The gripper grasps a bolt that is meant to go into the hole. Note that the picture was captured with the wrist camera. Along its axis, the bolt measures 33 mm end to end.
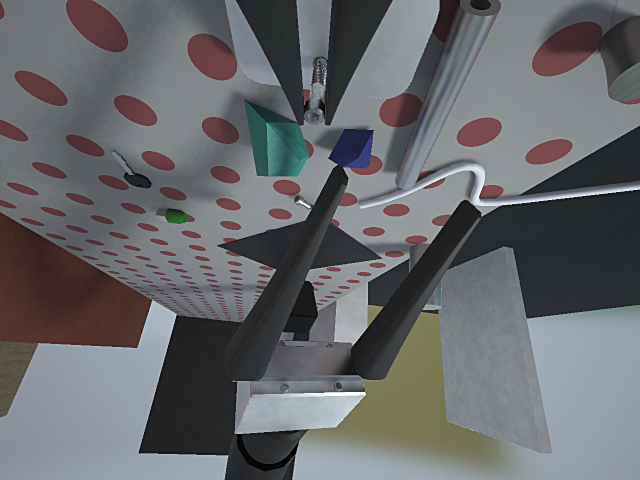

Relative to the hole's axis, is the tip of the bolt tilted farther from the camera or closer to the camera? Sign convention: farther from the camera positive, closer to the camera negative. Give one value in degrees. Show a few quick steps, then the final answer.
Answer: Tip at (320, 63)
30 mm back along its center line: (314, 111)
If it were straight, that would be at (314, 111)
The difference has a component of 0.1 px farther from the camera
At about 1.89 px/mm, that's 0.1 / 1.89 = 0.1 mm
Its back end leans asin(0.1 / 30) = 0° that way
Answer: 0

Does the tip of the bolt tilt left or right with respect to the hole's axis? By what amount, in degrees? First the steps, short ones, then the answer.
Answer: Tip at (320, 63)
30 mm back along its center line: (314, 111)
If it were straight, that would be at (314, 111)
The difference has a component of 0.3 px left
At about 2.36 px/mm, that's 0.3 / 2.36 = 0.1 mm
Its back end leans asin(0.1 / 30) = 0° that way
Answer: 0°

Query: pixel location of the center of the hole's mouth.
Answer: (320, 64)

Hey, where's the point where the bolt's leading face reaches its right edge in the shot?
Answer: (326, 64)

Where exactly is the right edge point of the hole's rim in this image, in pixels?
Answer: (328, 65)

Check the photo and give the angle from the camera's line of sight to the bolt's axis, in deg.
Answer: 36

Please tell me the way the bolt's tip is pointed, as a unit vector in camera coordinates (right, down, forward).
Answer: [0.09, -0.92, 0.39]

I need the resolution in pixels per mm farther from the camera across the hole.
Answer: 2.0

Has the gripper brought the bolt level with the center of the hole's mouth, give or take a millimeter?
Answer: yes

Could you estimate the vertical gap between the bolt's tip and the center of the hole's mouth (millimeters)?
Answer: 0.2

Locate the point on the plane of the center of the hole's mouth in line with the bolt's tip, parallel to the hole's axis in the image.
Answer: (320, 63)
